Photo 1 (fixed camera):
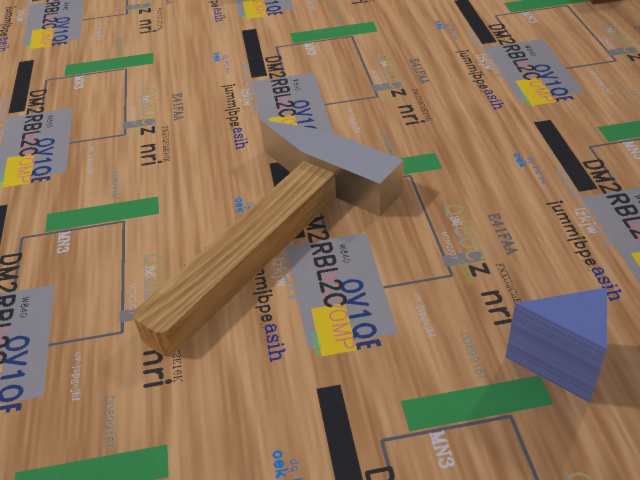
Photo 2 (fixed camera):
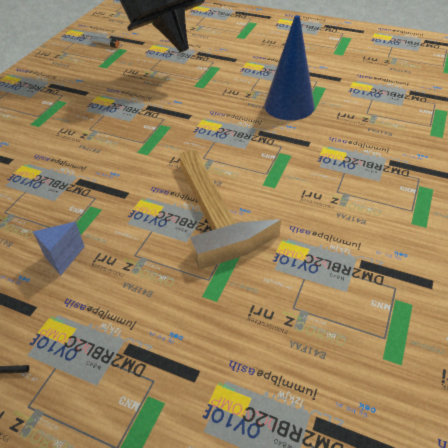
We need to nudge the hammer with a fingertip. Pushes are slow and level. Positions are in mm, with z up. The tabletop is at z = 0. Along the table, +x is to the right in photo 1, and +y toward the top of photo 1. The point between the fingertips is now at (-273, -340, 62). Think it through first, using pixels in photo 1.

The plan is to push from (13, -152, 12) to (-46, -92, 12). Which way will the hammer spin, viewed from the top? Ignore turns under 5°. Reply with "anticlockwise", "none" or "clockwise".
Center of mass: (329, 172)
Path: (400, 219) to (299, 159)
Looking along the push, its line passes 3 mm left of the center of mass.
The fingertip meets that side 52° from head-on, so it slides along it, and the force ends up left of the center of mass.
That turns it clockwise.
Answer: clockwise
